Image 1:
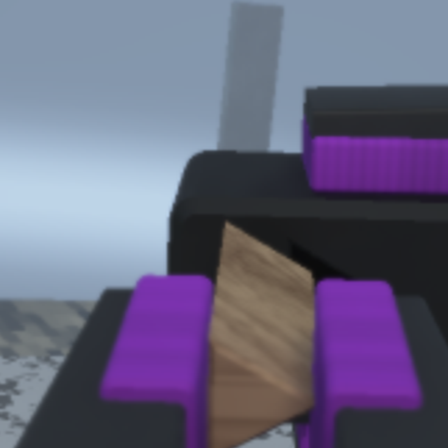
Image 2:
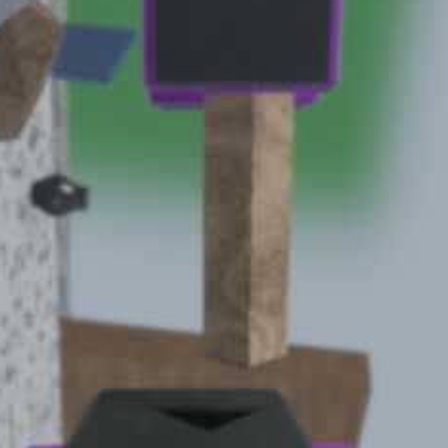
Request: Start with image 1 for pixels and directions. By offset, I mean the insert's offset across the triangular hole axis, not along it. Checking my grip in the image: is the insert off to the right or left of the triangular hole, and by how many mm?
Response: Left, 8 mm
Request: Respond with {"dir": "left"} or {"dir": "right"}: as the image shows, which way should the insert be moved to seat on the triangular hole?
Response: {"dir": "right"}
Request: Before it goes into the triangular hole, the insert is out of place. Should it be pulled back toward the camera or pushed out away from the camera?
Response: Pushed out
